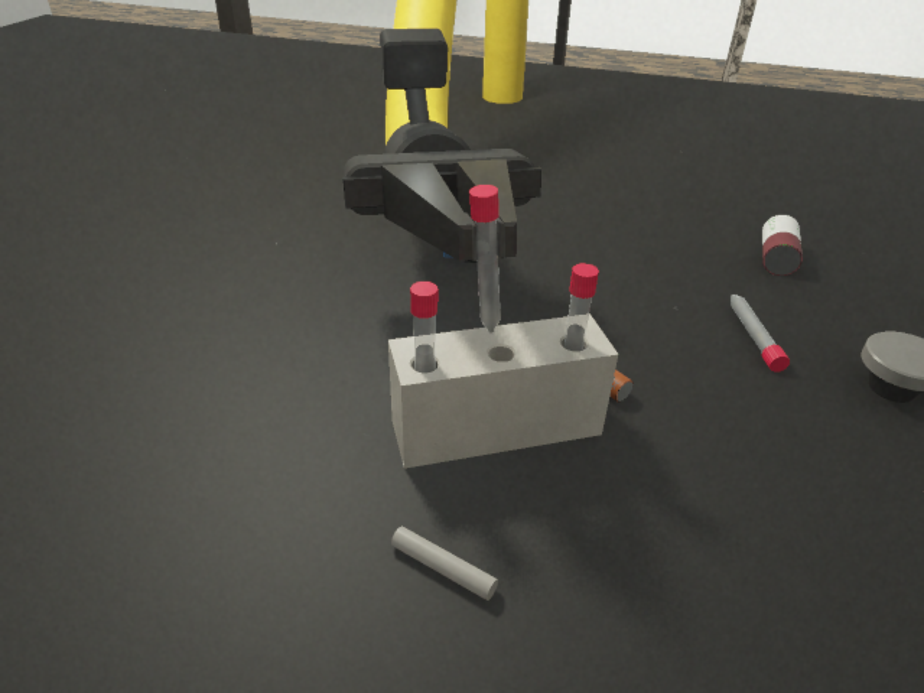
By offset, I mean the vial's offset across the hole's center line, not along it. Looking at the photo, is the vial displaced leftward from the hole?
Yes
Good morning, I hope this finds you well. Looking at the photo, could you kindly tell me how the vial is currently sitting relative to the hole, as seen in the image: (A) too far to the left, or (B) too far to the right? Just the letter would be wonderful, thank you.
A
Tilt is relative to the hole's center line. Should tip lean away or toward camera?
toward
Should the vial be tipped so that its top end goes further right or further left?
right
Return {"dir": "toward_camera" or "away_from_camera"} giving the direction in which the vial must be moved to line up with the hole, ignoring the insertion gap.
{"dir": "toward_camera"}
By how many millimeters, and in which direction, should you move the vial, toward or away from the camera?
7 mm toward the camera
